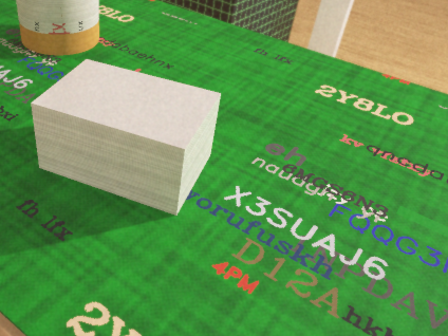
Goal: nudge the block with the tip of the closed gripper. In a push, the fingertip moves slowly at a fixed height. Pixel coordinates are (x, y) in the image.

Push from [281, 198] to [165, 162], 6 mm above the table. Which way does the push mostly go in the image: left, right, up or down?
left

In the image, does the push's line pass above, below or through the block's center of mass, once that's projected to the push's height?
Through it

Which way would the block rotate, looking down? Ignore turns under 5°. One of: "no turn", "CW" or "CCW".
no turn
